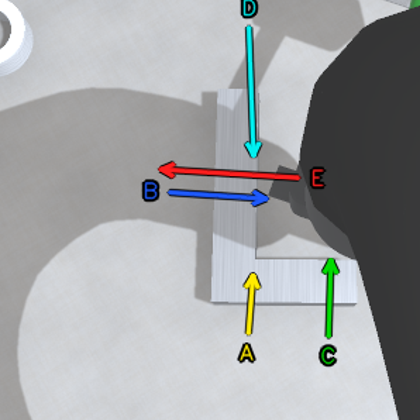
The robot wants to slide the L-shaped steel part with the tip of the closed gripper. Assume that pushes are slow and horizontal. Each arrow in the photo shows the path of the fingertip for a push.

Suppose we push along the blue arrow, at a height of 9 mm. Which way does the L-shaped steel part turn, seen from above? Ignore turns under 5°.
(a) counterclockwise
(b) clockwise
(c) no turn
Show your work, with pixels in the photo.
The push goes from [170, 192] to [265, 198].
In the photo, it goes mostly right.
The center of mass is at [257, 222].
The push's line passes above the center of mass.
Pushing right, above the center of mass, turns it clockwise.
Answer: b
